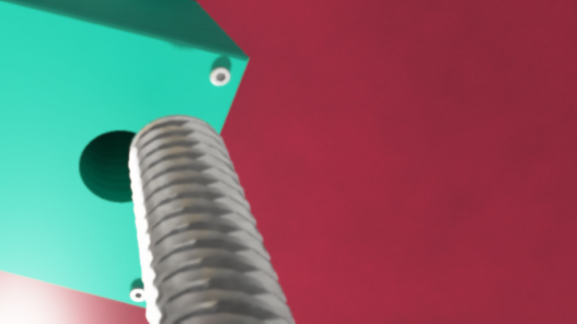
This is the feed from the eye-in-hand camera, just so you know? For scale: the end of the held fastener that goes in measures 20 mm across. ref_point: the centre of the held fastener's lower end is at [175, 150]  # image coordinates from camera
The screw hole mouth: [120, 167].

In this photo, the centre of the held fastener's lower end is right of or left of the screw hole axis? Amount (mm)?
Right, 13.1 mm
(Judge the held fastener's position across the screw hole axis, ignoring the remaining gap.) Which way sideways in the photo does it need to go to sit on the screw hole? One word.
left
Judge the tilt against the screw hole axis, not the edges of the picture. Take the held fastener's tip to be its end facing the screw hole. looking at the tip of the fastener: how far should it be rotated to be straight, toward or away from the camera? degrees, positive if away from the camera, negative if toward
+6°
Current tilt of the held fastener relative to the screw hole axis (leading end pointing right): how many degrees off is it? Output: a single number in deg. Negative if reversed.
3
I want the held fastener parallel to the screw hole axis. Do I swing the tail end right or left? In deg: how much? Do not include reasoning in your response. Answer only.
Right, 3°
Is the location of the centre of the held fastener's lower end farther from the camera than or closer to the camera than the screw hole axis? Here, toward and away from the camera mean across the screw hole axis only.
Closer
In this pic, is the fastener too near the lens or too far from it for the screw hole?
Too near
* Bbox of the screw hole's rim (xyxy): [78, 130, 163, 202]
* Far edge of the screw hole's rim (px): [129, 202]
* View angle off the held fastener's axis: 40°
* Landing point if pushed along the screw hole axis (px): [164, 118]
